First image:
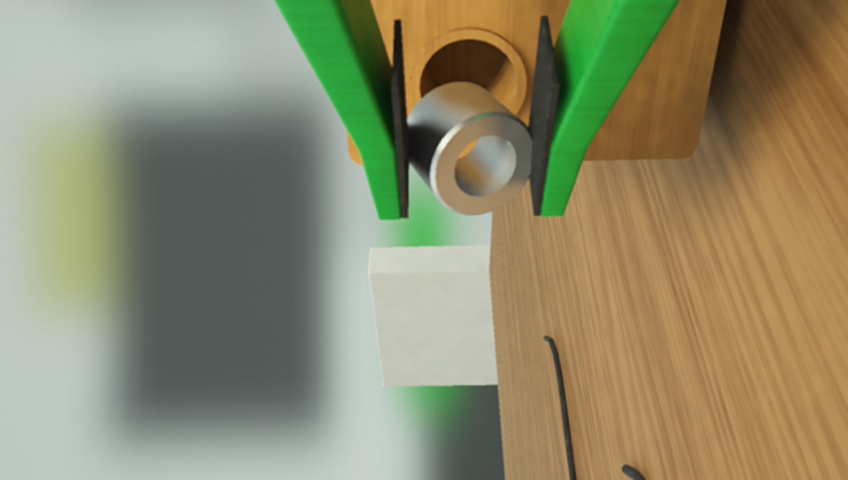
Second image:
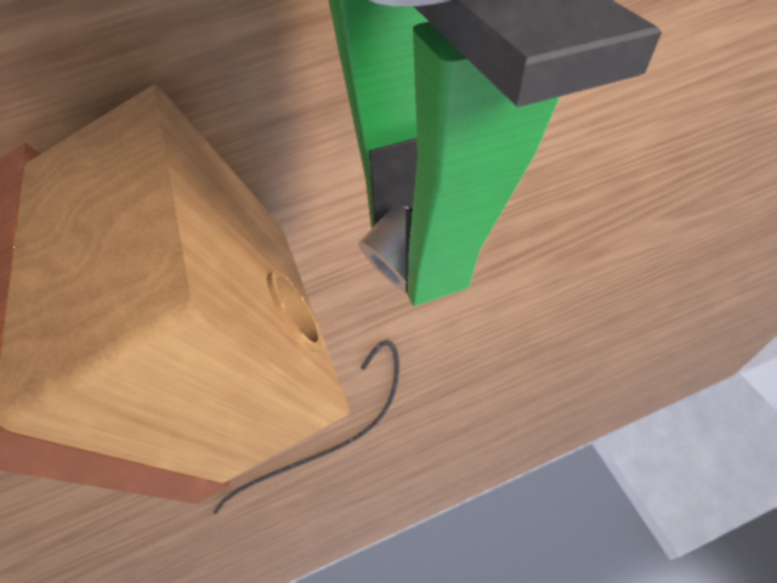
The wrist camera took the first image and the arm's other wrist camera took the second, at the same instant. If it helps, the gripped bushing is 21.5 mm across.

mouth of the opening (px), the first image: (468, 86)
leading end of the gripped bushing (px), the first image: (452, 132)
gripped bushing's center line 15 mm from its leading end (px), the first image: (483, 164)
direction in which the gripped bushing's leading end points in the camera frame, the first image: [-0.35, -0.51, 0.78]
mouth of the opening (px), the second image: (297, 309)
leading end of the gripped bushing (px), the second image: (384, 268)
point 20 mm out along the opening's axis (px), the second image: (354, 277)
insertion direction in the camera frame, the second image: [-0.87, 0.49, 0.06]
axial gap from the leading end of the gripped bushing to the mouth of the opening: 29 mm
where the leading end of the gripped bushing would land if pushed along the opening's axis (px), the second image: (298, 317)
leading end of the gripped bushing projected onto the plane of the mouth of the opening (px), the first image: (449, 79)

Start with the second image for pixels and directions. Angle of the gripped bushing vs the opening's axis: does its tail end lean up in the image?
yes

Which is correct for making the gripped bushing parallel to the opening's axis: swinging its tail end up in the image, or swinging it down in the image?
down

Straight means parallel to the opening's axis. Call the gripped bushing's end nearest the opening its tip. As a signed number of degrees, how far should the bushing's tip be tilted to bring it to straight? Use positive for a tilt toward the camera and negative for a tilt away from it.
-14°

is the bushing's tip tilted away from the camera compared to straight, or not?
no

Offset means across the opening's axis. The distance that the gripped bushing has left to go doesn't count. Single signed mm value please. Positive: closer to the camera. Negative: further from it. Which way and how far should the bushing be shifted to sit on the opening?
-4

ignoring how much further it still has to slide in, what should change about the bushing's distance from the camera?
make it farther
